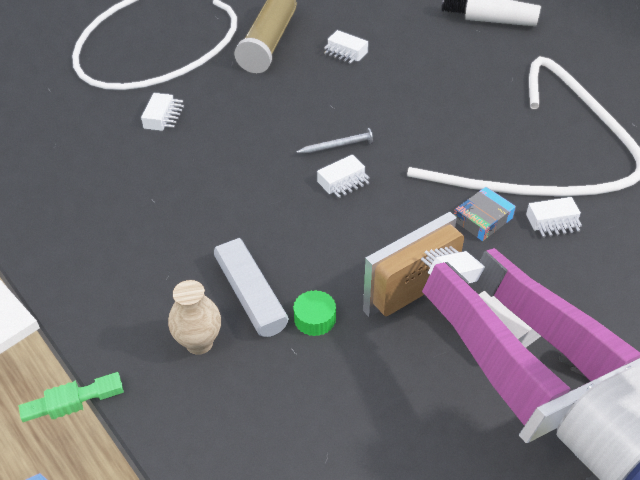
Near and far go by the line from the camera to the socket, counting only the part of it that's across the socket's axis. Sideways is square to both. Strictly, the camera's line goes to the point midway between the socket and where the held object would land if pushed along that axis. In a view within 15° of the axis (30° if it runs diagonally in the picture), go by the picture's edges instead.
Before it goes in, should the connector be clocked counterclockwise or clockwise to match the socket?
counterclockwise

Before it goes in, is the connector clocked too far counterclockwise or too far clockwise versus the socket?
clockwise

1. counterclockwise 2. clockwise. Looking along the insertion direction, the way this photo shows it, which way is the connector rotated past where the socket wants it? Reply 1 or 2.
2

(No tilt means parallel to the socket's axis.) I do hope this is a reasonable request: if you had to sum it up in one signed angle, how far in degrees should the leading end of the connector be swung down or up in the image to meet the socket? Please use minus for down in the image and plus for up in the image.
+4°

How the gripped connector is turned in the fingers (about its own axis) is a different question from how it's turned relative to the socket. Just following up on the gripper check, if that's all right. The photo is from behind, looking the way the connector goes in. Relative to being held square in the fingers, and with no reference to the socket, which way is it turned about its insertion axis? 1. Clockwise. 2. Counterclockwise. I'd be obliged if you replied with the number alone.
1

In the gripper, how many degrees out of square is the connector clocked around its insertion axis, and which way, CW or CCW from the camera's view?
8° CW

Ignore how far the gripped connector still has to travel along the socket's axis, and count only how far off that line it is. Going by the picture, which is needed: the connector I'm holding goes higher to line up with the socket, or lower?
lower

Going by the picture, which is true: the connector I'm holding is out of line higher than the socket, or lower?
higher

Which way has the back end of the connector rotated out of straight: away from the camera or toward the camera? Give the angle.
Away from the camera, 2°

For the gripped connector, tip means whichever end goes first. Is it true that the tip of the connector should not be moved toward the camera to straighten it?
Yes

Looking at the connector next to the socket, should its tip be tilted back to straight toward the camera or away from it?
Its tip should be tilted back away from the camera.
